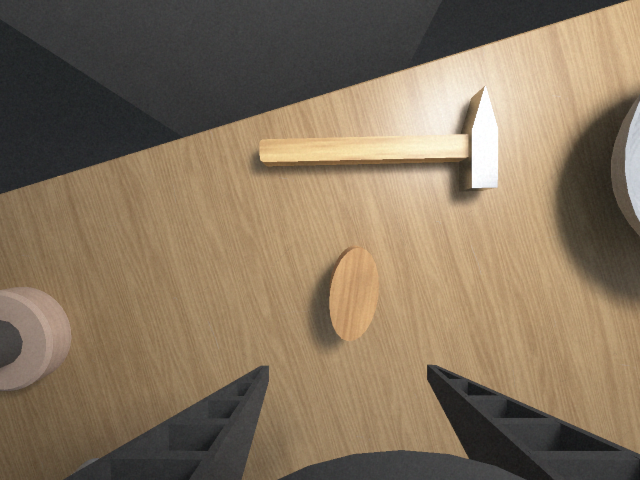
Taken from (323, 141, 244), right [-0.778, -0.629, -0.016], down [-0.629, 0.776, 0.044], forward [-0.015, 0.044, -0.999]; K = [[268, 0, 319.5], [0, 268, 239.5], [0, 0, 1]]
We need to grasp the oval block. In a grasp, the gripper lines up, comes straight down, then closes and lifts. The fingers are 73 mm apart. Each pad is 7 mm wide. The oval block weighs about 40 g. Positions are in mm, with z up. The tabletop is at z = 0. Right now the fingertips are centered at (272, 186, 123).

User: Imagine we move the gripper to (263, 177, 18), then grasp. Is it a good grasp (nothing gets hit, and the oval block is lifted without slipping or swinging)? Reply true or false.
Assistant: true
